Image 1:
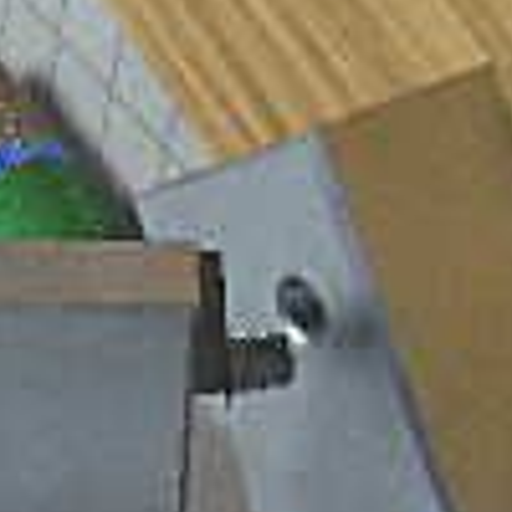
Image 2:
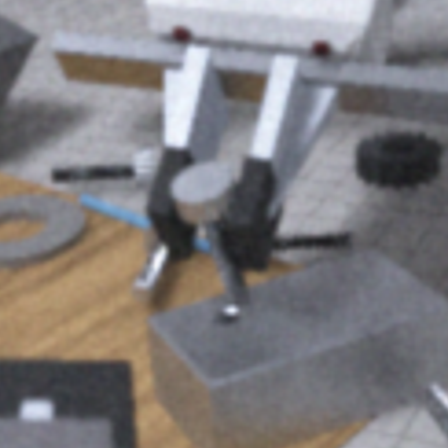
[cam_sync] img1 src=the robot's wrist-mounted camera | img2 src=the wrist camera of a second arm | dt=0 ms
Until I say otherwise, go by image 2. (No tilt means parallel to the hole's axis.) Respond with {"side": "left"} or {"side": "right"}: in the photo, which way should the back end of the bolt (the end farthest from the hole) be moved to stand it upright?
{"side": "right"}
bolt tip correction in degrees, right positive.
-11
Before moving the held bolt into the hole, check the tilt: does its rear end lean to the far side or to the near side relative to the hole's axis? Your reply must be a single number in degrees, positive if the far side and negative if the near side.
-12
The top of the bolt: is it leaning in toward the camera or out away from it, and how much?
In toward the camera, 12 degrees
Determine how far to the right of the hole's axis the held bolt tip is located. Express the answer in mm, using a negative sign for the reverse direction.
3
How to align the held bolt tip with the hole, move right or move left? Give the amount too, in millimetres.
Left, 3 mm
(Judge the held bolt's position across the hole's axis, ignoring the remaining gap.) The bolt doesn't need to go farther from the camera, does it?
No, it doesn't.
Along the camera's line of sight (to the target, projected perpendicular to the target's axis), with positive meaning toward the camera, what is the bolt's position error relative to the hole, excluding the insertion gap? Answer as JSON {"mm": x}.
{"mm": -1}
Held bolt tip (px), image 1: [283, 358]
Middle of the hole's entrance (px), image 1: [301, 311]
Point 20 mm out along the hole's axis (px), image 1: [140, 383]
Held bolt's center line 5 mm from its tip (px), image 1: [238, 364]
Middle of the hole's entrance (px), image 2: [226, 316]
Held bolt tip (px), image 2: [239, 299]
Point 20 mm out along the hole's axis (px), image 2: [221, 243]
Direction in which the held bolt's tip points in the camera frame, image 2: [0.27, 0.64, 0.72]
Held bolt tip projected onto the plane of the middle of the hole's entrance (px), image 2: [240, 312]
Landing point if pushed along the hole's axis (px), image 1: [311, 345]
